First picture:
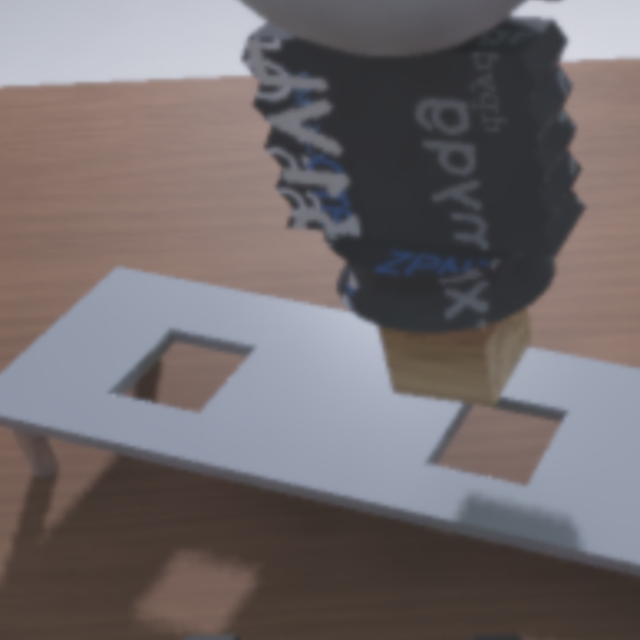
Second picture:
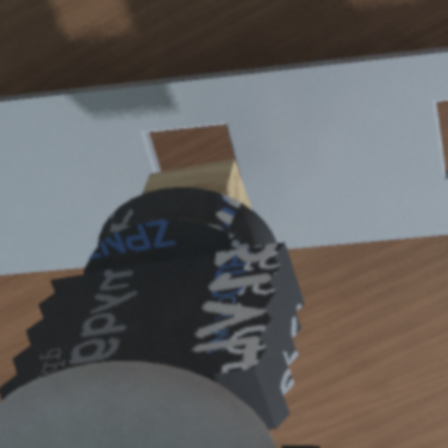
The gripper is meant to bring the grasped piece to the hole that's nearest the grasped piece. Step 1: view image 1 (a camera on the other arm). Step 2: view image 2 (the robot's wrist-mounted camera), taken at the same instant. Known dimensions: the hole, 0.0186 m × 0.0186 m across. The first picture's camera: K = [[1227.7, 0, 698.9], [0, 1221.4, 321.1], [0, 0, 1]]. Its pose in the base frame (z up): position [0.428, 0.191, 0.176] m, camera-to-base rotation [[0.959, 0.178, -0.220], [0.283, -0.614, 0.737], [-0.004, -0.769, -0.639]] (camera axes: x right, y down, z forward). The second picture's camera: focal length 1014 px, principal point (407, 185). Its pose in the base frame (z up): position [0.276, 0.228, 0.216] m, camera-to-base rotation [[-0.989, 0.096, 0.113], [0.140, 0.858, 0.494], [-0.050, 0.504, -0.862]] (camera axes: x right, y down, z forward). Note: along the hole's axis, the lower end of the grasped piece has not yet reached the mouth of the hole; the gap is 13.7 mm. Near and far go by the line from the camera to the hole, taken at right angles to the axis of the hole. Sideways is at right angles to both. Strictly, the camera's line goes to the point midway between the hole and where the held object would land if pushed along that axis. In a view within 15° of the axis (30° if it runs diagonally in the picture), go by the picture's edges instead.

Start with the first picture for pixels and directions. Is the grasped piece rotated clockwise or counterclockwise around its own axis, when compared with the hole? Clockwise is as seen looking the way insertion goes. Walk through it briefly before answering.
Across its tip, its midline runs from (418, 363) to (512, 375)
Matched to the hole, that would run from (419, 361) to (511, 376)
So it's rolled about 3° counterclockwise
=> counterclockwise
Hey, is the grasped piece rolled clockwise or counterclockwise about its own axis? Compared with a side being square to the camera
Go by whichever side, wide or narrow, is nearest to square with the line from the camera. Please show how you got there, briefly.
Across its tip, its midline runs from (418, 363) to (512, 375)
Square to the camera, that would run from (413, 378) to (514, 360)
So it's rolled about 29° clockwise
=> clockwise
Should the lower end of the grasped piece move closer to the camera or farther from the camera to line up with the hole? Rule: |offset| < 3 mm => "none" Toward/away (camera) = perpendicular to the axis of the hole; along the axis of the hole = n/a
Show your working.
The first picture: tip at (464, 369), hole at (498, 436)
The second picture: tip at (206, 200), hole at (194, 165)
Let g be the gap along the axis, d the offset away from the first picture's camera, and s the offset to the right in the first picture
s ≈ -4.0 mm
In the first picture it looks 12.5 mm out along the axis: 0.72 g + 0.7 d + 0.01 s = 12.5
In the second picture it looks 5.2 mm across the axis (right is positive): 0.91 d - 0.41 s = 5.2
Solving: g = 13.6 mm, d = 3.9 mm
=> closer
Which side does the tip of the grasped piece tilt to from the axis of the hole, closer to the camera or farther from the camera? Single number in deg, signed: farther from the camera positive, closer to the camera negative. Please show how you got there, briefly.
If it were straight, the grasped piece would be seen about 49° from end-on
It's seen about 53° from end-on
Its back end leans 53 - 49 = 4° farther from the camera, so its tip points closer to the camera
=> -4
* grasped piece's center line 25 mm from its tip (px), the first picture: (442, 248)
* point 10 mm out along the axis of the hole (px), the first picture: (492, 395)
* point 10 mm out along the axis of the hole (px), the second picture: (184, 188)
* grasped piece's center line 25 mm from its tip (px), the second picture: (184, 272)
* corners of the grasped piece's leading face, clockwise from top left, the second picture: (153, 172), (233, 159), (256, 226), (179, 239)
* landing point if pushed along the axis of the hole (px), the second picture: (219, 168)
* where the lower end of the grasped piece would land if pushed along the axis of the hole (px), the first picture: (474, 425)
